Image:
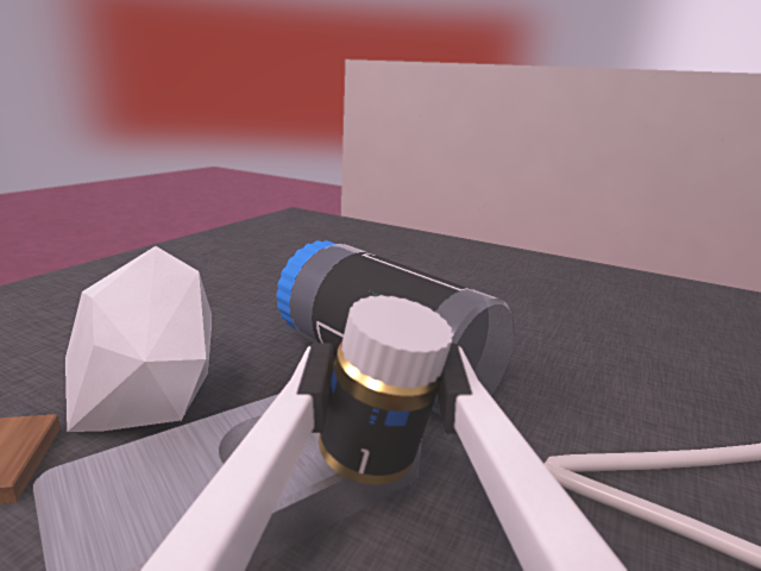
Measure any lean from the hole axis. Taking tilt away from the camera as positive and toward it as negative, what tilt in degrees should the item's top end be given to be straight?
+5°
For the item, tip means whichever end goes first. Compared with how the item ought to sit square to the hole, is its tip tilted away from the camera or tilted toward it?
Away from the camera
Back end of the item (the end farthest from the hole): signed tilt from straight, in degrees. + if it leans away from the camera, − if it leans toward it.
-5°
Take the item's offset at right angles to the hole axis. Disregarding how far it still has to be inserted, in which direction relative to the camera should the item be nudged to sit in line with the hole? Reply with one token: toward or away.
away
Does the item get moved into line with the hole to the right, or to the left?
left
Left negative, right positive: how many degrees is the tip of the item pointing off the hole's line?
-9°
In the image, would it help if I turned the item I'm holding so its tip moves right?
Yes
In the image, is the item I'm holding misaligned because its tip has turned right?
No
